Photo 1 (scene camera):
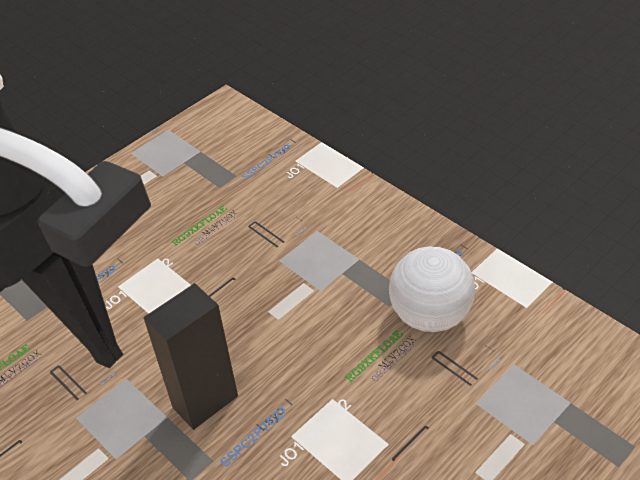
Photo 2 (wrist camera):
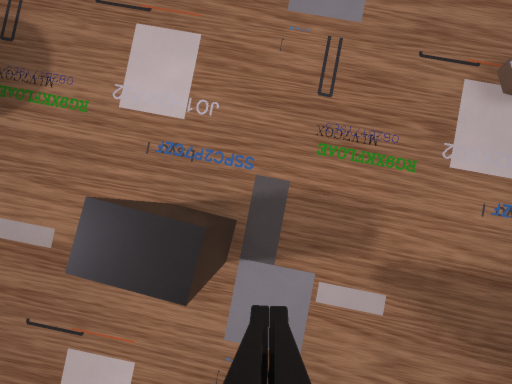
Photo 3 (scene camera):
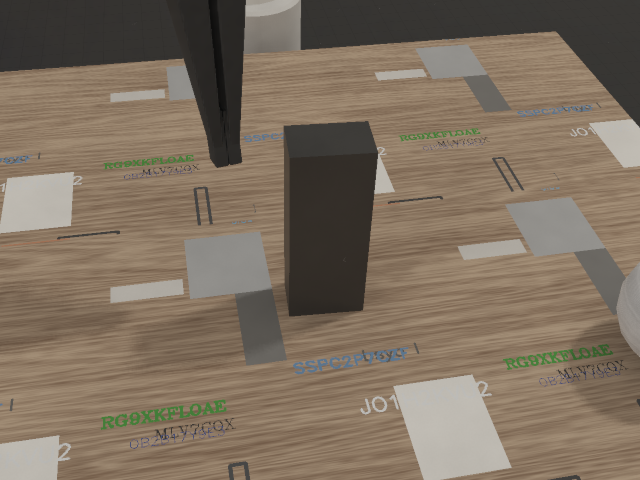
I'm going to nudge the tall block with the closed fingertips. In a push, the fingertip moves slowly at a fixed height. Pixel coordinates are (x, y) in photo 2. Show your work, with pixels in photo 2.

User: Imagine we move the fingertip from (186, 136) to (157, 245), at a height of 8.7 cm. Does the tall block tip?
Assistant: Center of mass: (176, 238)
The push is 8.7 cm up, and the edge of the base is 1.3 cm past the center of mass.
Tipping takes table friction over about 0.1, and most tables have more.
Answer: Yes
